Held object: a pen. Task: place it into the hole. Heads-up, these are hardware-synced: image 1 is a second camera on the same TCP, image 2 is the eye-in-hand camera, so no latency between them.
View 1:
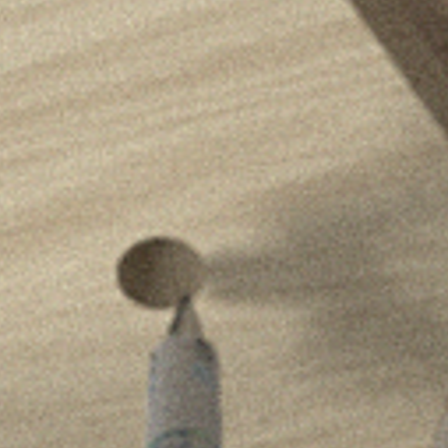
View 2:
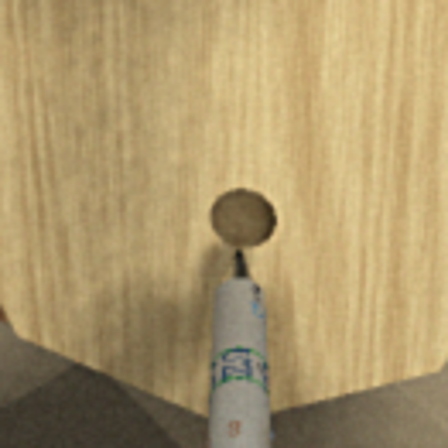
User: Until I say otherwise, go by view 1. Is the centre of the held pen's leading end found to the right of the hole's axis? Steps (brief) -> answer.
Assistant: Leading end at (185, 296), hole at (160, 273)
Gap along the axis ≈ 6.7 mm
Pushed straight in, it lands at (184, 268)
Its miss has a component of 24.0 px to the right
Scale that way ≈ 7.12 px/mm
Offset = 24.0 / 7.12 = 3.4 mm
=> Yes
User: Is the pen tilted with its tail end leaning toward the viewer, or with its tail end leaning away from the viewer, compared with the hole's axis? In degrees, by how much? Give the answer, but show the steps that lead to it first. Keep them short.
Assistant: If it were straight, the pen would be seen about 36° from end-on
It's seen about 29° from end-on
Its tail end leans 36 - 29 = 7° toward the viewer, so its leading end points away from the viewer
=> Toward, 7 degrees
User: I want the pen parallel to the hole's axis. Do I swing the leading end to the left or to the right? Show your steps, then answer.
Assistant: Leading end at (185, 296)
30 mm back along its center line: (183, 417)
If it were straight, that would be at (192, 440)
The difference has a component of 7.6 px to the left
At about 8.26 px/mm, that's 7.6 / 8.26 = 0.9 mm
Its tail end leans asin(0.9 / 30) = 2° that way, so its leading end points to the right
=> Left
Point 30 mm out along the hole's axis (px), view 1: (163, 411)
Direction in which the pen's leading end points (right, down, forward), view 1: [0.00, -0.46, 0.89]
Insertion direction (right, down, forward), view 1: [-0.03, -0.57, 0.82]
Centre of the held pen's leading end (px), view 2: (239, 251)
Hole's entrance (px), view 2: (243, 218)
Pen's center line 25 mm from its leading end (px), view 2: (239, 323)
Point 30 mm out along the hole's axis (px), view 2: (221, 299)
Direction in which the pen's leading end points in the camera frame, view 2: [0.00, -0.46, 0.89]
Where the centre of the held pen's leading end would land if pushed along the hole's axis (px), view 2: (243, 235)
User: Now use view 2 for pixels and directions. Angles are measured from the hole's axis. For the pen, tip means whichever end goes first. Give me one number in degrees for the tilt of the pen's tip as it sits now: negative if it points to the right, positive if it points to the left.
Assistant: +7°
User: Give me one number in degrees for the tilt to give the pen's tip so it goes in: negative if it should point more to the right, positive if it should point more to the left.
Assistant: -7°
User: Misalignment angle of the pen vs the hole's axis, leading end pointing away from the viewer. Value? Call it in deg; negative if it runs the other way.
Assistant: 2
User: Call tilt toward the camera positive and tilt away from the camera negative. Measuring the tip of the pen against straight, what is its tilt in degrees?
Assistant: -2°
